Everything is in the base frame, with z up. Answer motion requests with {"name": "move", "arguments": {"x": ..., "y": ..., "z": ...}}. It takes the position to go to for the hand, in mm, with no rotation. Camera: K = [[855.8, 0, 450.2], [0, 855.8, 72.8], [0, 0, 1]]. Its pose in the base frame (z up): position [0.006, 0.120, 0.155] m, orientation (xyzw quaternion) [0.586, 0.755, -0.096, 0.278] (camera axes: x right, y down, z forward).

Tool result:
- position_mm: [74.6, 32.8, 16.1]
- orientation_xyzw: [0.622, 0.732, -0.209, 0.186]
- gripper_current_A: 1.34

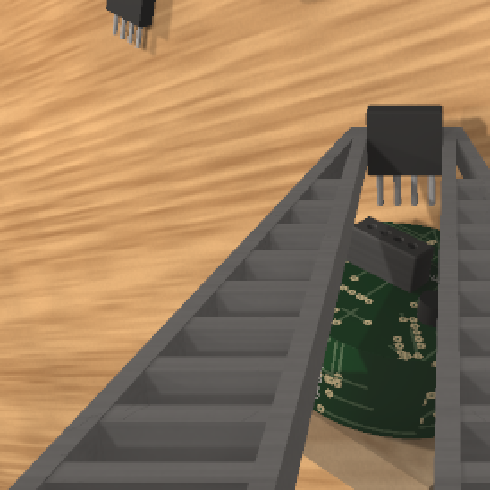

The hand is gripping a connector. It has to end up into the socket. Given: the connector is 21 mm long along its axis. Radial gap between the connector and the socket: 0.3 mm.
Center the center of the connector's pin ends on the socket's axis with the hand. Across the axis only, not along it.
{"name": "move", "arguments": {"x": 74.6, "y": 31.2, "z": 17.0}}
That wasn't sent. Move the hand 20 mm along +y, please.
{"name": "move", "arguments": {"x": 74.6, "y": 52.8, "z": 16.1}}
